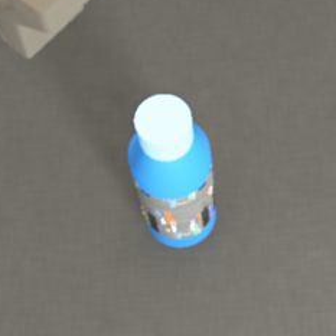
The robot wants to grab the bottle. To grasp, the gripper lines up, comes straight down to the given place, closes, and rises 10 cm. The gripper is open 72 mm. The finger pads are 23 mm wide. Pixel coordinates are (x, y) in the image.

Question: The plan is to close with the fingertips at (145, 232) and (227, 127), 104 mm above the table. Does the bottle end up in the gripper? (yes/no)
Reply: no
